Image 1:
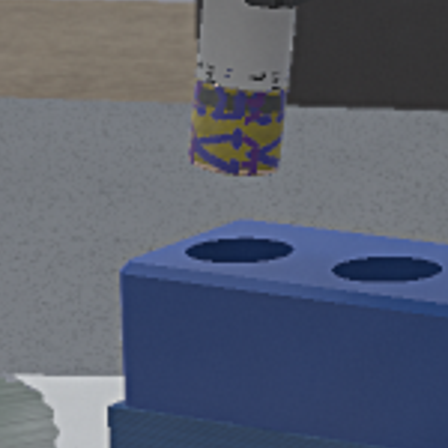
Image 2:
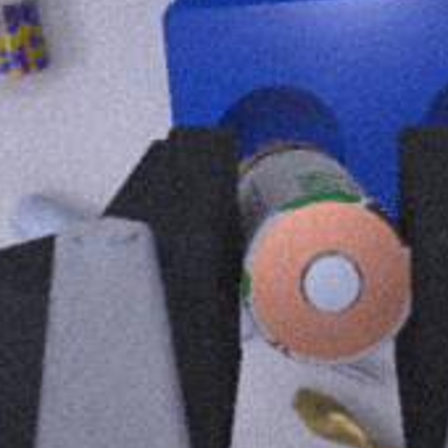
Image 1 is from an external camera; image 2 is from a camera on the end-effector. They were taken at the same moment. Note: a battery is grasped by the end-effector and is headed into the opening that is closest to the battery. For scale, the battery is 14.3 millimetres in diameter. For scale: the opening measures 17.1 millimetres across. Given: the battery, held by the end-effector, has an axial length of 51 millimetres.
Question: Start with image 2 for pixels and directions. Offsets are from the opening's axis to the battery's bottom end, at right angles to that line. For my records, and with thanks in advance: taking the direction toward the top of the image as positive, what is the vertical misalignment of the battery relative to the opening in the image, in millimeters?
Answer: -3.4 mm
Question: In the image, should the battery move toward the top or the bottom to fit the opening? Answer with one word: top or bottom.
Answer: top
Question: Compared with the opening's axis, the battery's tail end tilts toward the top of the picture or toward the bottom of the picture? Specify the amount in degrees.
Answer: Up, 4 deg
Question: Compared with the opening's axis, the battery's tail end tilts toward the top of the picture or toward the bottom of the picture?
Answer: Up
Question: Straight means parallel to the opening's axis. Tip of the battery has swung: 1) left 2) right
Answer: 1
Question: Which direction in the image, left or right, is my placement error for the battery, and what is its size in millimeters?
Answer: Right, 1.9 mm
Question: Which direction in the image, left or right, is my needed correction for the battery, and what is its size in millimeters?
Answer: Left, 1.9 mm
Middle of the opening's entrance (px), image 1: [239, 250]
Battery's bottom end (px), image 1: [233, 165]
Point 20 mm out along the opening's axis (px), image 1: [235, 126]
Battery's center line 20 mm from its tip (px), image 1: [246, 40]
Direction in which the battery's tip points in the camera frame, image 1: [-0.13, 0.94, 0.30]
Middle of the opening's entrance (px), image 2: [279, 151]
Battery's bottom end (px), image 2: [288, 199]
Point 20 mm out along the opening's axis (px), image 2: [269, 179]
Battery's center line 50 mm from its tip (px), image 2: [330, 280]
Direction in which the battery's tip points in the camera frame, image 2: [-0.09, -0.08, 0.99]
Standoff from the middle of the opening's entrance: 14.5 mm
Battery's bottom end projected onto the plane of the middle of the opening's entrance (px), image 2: [294, 177]
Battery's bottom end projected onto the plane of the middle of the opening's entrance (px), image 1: [236, 256]
